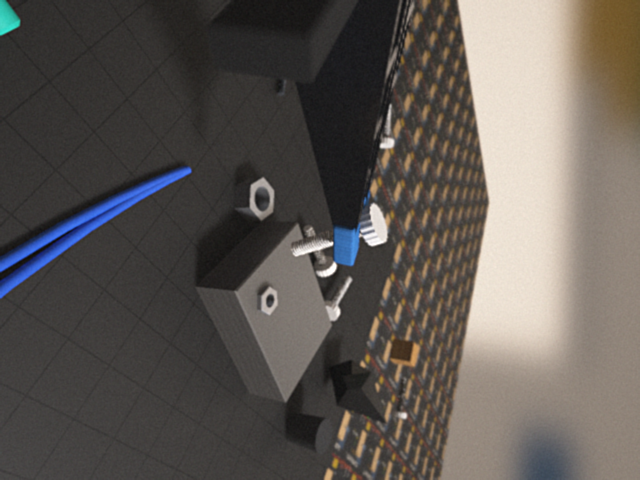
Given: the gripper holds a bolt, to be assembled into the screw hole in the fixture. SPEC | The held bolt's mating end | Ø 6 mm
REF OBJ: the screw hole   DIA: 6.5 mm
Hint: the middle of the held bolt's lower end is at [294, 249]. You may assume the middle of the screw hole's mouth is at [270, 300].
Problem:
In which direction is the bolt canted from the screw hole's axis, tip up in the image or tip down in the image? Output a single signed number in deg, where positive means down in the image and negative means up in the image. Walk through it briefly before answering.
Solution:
Tip at [294, 249]
30 mm back along its center line: [363, 227]
If it were straight, that would be at [365, 252]
The difference has a component of 24.7 px up in the image
At about 2.78 px/mm, that's 24.7 / 2.78 = 8.9 mm
Its rear end leans asin(8.9 / 30) = 17° that way, so its tip points down in the image
Final answer: 17

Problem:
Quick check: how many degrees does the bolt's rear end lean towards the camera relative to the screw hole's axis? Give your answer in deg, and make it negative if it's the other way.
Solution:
0

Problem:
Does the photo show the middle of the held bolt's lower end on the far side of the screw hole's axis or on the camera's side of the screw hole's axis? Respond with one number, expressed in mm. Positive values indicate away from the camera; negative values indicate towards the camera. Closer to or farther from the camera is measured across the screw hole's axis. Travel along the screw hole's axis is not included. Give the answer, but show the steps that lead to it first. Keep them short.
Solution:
Tip at [294, 249], screw hole at [270, 300]
Gap along the axis ≈ 26.9 mm
Pushed straight in, it lands at [241, 246]
Its miss has a component of 33.6 px towards the camera
Scale that way ≈ 1.41 px/mm
Offset = 33.6 / 1.41 = 23.8 mm
Final answer: -23.8

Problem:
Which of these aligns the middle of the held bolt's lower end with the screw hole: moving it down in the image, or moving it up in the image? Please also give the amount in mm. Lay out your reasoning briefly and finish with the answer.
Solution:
Tip at [294, 249], screw hole at [270, 300]
Gap along the axis ≈ 26.9 mm
Pushed straight in, it lands at [241, 246]
Its miss has a component of 51.2 px up in the image
Scale that way ≈ 2.27 px/mm
Offset = 51.2 / 2.27 = 22.6 mm
Final answer: down, 22.6 mm
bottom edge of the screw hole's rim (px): [269, 307]
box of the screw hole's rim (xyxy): [265, 293, 274, 307]
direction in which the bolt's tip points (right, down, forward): [-0.85, 0.27, 0.45]
